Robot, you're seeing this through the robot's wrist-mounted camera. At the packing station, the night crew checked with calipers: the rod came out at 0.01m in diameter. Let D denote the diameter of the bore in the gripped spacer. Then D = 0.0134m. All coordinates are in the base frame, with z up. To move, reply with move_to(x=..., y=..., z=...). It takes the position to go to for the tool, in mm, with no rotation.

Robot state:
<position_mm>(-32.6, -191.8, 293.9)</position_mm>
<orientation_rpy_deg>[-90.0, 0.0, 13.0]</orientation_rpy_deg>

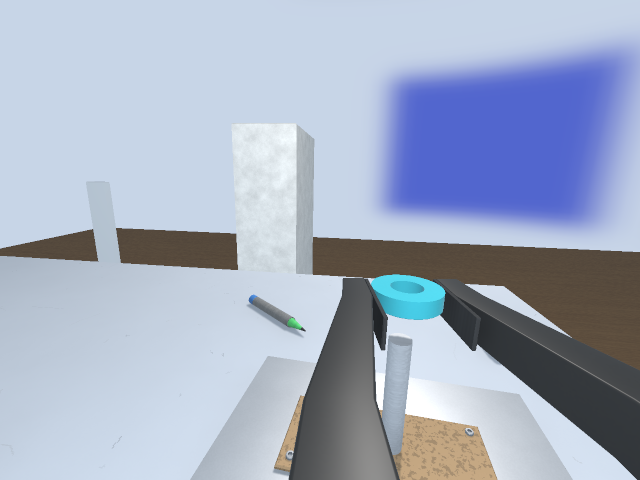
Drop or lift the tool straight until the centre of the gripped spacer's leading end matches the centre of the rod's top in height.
move_to(x=-32.6, y=-191.8, z=277.3)
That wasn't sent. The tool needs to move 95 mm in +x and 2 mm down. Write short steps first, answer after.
Now at (-32.6, -191.8, 293.9)
Move by (95.0, 0.0, -2.0)
x: -32.6 + 95.0 = 62.4
y: -191.8 + 0.0 = -191.8
z: 293.9 - 2.0 = 291.9
Final answer: move_to(x=62.4, y=-191.8, z=291.9)
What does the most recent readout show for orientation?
[-90.0, 0.0, 13.0]
